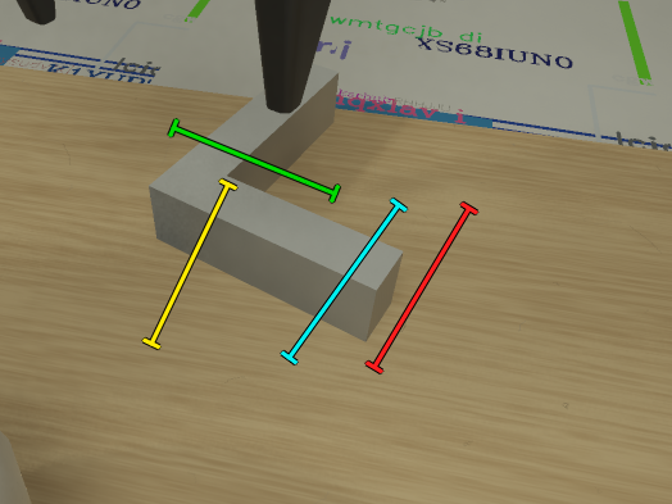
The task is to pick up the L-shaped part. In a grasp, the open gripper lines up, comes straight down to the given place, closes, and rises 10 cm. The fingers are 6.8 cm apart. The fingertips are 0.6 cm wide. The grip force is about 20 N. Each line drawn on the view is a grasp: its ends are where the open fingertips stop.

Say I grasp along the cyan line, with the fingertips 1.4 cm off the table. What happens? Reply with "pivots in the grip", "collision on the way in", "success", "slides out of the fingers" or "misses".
success
